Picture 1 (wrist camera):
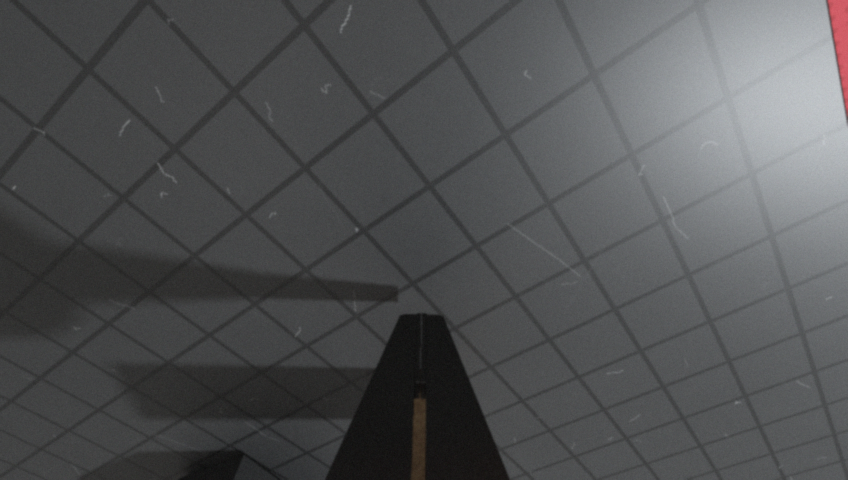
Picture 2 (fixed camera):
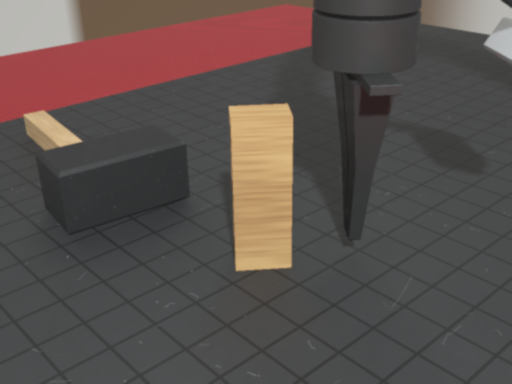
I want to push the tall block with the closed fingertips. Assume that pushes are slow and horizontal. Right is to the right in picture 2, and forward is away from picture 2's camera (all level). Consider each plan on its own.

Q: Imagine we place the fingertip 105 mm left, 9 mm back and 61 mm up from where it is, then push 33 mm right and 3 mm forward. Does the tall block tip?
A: Yes.

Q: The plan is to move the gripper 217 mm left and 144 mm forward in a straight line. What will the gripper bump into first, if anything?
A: The tall block

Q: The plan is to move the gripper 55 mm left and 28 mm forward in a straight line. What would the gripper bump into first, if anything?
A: The tall block
